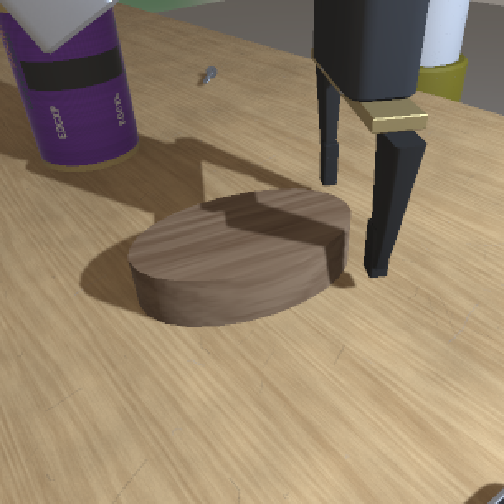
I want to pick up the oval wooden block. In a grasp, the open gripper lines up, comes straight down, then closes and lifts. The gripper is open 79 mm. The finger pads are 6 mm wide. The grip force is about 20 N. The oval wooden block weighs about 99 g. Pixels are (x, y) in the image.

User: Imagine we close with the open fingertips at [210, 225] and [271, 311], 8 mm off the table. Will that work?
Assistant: Yes.
